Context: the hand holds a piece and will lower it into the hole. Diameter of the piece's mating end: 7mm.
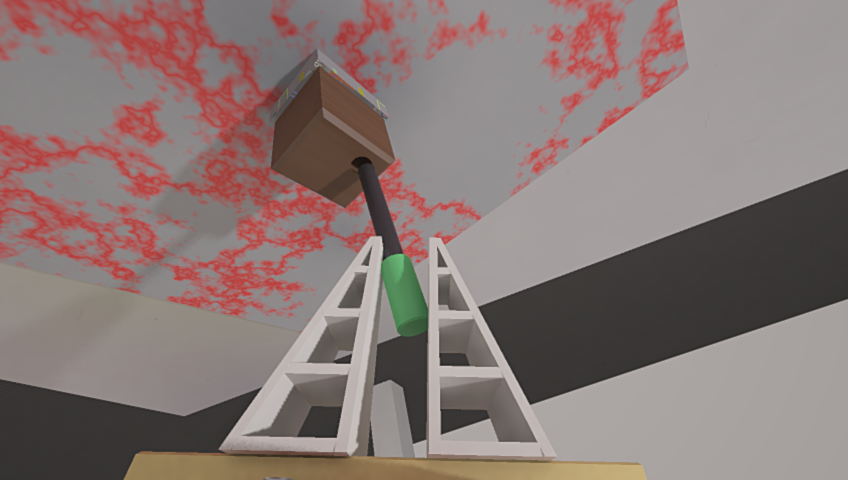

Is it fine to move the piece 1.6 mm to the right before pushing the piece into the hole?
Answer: No. That move goes the wrong way. Swing the piece's rear end 4 deg to the left, pivoting on its tip. Shift the piece 1.6 mm to the left. Then slide it straight in.
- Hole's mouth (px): (361, 165)
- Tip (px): (366, 170)
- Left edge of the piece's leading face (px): (358, 172)
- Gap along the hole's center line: 3.3 mm
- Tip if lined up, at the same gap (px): (362, 170)
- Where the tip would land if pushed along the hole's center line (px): (365, 165)
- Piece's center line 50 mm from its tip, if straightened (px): (385, 270)
